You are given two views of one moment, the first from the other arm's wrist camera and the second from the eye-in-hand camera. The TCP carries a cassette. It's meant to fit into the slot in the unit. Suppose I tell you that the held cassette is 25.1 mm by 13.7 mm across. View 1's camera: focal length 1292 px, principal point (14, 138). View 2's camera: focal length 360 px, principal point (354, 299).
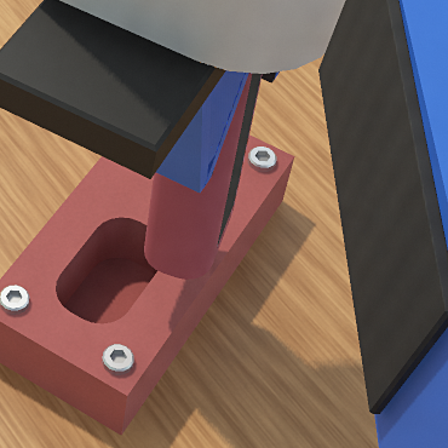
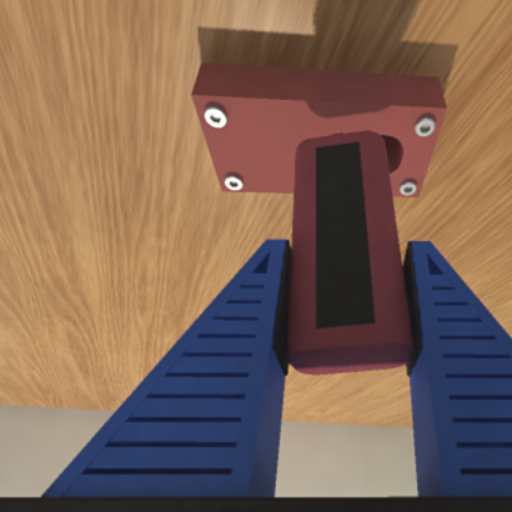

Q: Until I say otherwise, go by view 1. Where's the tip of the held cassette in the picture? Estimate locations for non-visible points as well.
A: (189, 229)
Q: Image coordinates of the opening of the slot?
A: (112, 268)
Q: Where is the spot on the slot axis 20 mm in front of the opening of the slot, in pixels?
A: (118, 210)
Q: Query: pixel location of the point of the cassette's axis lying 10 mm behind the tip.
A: (194, 199)
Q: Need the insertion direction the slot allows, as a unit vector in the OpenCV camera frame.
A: [-0.01, 0.65, 0.76]
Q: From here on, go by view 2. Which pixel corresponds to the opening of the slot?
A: (361, 156)
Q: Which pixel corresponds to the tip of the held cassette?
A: (341, 153)
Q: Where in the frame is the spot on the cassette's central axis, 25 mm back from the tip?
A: (344, 221)
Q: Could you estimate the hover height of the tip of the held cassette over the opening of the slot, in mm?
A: 14.6
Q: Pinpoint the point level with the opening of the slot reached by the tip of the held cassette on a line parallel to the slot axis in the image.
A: (340, 120)
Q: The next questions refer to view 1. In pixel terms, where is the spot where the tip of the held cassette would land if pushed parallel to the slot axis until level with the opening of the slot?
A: (181, 271)
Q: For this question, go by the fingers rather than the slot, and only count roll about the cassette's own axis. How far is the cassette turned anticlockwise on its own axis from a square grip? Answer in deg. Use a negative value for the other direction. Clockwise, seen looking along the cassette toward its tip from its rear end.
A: 7.9
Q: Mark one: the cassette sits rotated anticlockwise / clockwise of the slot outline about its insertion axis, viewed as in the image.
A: anticlockwise
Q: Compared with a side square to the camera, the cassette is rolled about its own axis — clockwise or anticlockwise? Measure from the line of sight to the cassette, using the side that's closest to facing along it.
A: Clockwise
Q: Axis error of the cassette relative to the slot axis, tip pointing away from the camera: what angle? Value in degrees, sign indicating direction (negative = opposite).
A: 0.5
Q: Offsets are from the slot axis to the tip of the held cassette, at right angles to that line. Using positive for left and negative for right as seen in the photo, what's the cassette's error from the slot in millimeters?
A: -14.3 mm
